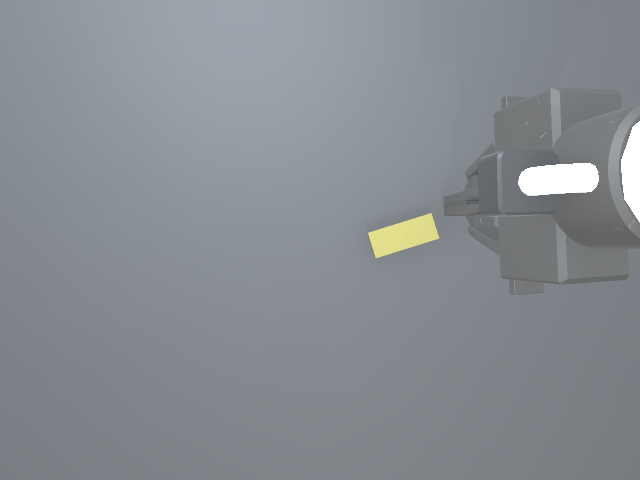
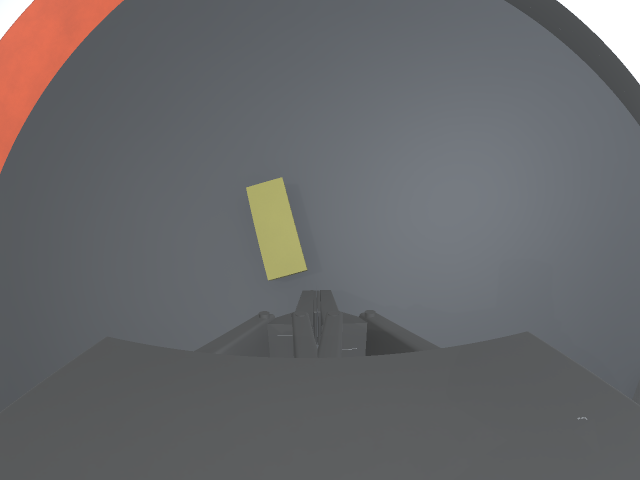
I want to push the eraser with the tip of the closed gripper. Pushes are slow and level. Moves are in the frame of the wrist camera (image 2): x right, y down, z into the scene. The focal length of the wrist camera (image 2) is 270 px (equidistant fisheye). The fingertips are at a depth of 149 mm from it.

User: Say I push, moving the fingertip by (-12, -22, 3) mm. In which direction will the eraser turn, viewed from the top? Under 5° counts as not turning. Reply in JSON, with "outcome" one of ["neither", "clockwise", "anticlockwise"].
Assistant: {"outcome": "neither"}

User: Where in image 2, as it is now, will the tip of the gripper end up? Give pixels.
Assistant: (295, 265)

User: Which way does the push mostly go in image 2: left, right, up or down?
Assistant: up

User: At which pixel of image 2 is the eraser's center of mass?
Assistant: (276, 229)
